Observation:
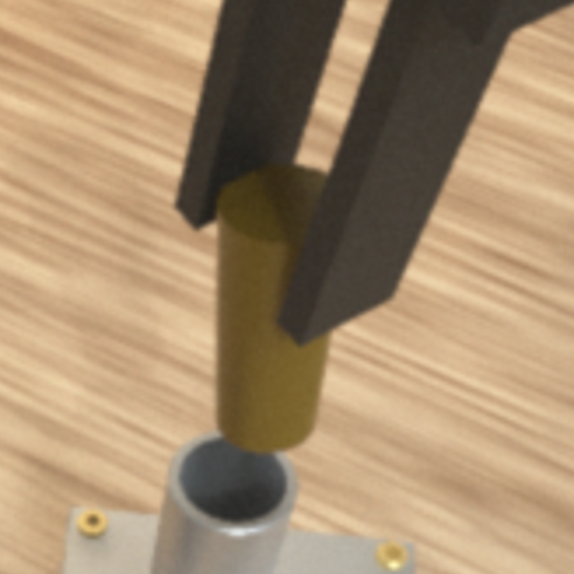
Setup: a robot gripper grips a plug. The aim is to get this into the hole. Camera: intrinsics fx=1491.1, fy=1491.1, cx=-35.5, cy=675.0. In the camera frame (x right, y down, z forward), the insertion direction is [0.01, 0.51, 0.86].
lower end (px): (265, 417)
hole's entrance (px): (233, 478)
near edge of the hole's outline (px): (222, 521)
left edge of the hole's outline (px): (179, 467)
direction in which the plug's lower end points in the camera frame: [0.09, 0.61, 0.79]
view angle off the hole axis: 39°
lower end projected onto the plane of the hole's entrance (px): (252, 470)
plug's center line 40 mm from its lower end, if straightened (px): (310, 240)
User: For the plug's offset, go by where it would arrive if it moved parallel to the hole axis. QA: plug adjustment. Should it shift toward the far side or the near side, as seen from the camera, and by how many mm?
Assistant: Near side, 3 mm
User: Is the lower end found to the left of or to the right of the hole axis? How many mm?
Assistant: right, 3 mm
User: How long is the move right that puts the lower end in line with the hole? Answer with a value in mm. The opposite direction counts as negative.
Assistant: -3
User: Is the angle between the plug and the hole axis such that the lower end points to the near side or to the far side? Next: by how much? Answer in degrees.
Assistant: near side, 6°
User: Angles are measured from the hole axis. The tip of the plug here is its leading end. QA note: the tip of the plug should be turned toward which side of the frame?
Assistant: Left
